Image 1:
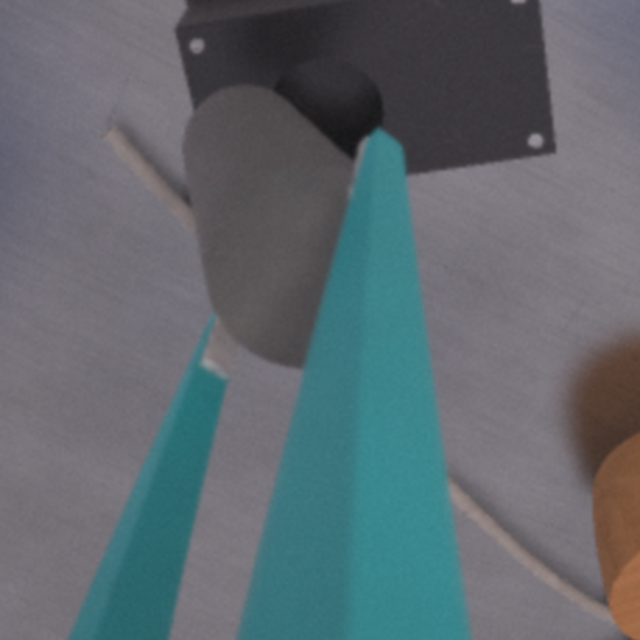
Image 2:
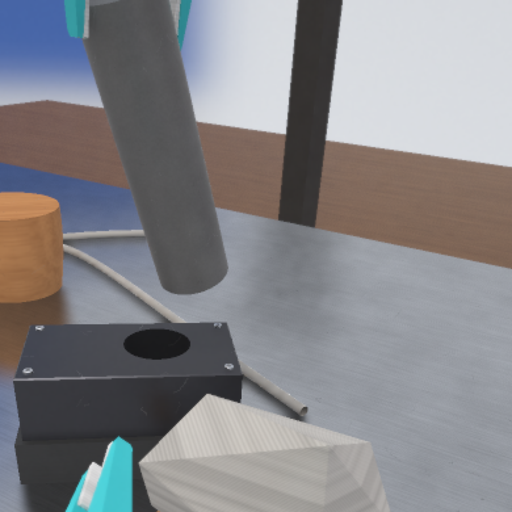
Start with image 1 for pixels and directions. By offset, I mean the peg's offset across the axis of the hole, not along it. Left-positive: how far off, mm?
18.0 mm
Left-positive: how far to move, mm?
-18.0 mm
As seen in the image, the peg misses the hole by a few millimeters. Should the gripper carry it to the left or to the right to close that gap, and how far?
To the right, 18.0 mm
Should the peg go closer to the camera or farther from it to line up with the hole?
Farther
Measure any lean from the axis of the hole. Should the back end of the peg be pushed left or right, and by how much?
Left, 8.9°
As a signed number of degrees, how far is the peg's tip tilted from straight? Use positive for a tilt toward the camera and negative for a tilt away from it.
-17.3°
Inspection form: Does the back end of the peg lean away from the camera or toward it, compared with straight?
The back end leans 17.3° toward the camera.
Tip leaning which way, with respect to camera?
Away from the camera.
